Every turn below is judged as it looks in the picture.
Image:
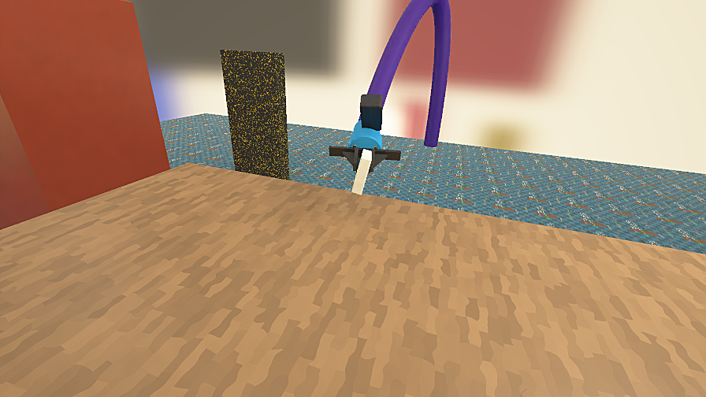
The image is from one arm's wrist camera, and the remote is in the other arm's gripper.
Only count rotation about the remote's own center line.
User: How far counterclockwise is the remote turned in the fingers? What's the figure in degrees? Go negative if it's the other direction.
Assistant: -12
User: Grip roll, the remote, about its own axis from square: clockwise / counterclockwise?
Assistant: clockwise
